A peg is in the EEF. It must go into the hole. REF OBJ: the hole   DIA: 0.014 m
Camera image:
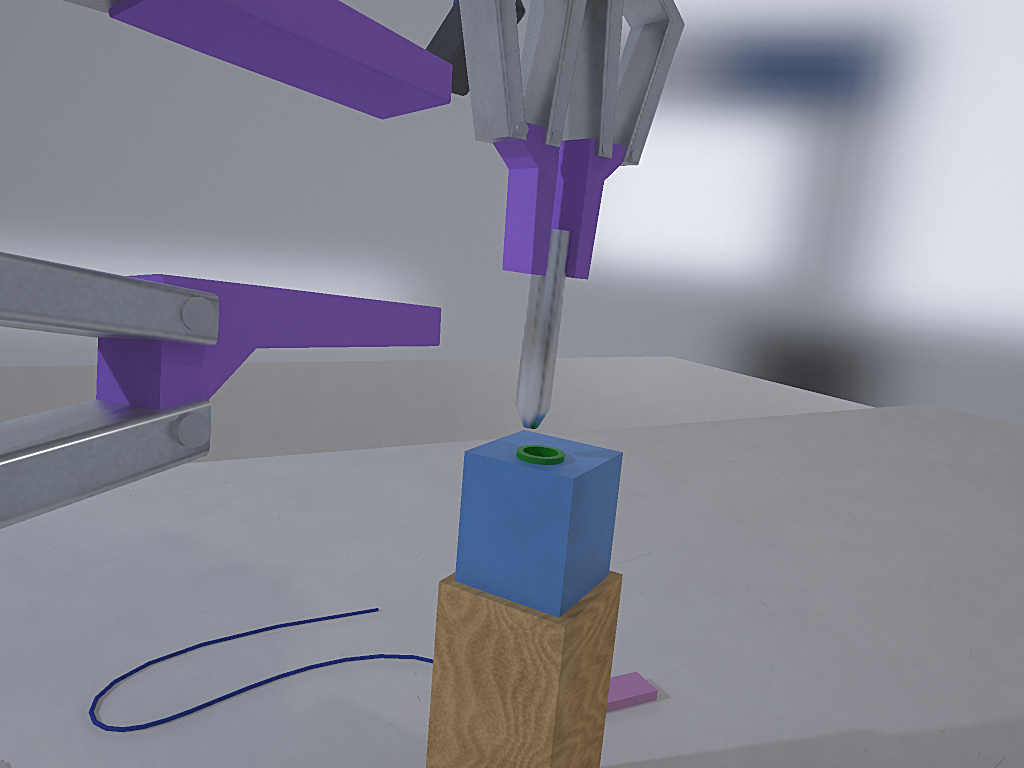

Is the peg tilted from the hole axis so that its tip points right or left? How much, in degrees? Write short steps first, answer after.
Tip at (530, 426)
50 mm back along its center line: (545, 300)
If it were straight, that would be at (541, 299)
The difference has a component of 3.2 px right
At about 2.62 px/mm, that's 3.2 / 2.62 = 1.2 mm
Its upper end leans asin(1.2 / 50) = 1° that way, so its tip points left
Answer: left, 1 deg
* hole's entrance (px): (540, 451)
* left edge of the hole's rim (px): (523, 449)
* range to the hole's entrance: 29.7 cm
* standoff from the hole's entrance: 8.7 mm
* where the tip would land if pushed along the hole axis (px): (528, 448)
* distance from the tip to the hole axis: 6.0 mm
